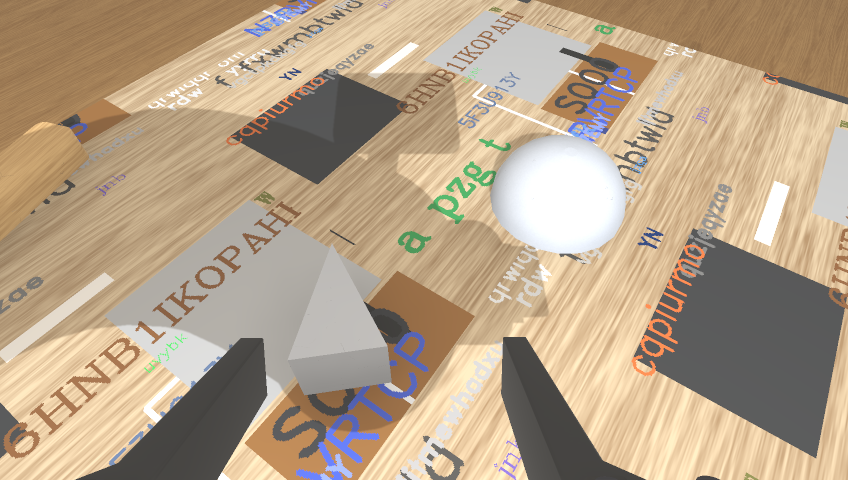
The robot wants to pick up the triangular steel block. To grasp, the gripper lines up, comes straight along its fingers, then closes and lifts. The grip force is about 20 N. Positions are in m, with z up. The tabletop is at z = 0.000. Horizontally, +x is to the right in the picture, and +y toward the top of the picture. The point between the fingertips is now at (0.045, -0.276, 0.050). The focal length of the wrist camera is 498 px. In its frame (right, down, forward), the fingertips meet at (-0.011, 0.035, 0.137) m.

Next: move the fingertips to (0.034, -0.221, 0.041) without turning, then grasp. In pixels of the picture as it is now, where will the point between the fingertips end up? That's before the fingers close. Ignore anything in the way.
(362, 232)

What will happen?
The fingers miss it, and close on air.
